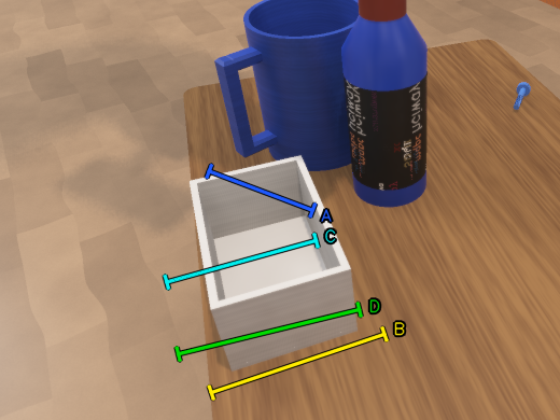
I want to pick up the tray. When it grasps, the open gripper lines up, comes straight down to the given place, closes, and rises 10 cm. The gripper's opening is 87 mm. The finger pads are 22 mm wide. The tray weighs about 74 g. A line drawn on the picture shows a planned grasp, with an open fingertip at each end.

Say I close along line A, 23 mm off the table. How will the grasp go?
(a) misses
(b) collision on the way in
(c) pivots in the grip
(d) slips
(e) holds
b
